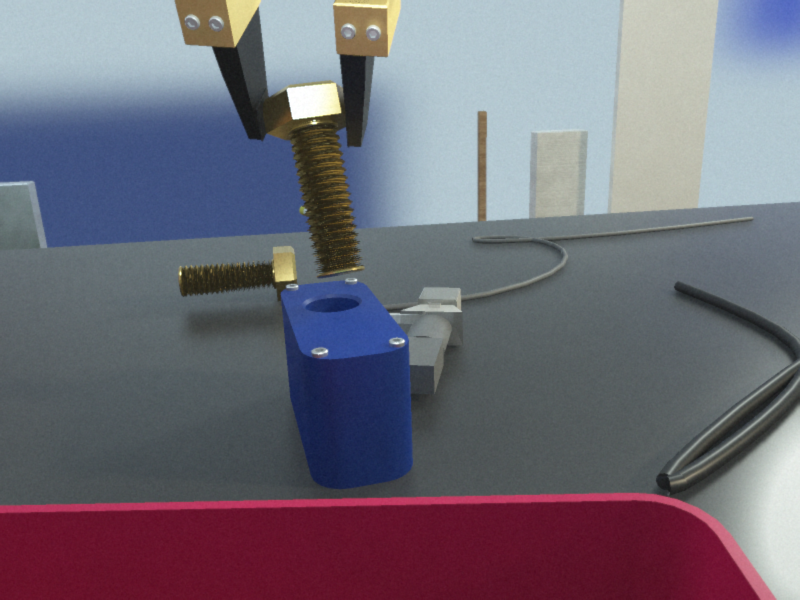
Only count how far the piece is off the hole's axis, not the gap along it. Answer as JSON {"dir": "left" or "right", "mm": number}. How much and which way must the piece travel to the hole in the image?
{"dir": "left", "mm": 4.3}
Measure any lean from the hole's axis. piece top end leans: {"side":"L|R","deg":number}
{"side":"L","deg":7}
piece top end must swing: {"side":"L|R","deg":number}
{"side":"R","deg":7}
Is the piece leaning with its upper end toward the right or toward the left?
Its upper end is leaning toward the left.
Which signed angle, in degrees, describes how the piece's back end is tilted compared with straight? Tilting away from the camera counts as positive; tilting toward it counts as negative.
+17°
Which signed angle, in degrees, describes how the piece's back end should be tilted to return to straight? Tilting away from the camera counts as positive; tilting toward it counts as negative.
-17°
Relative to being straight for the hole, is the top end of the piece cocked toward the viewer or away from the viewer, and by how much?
Away from the viewer, 17°
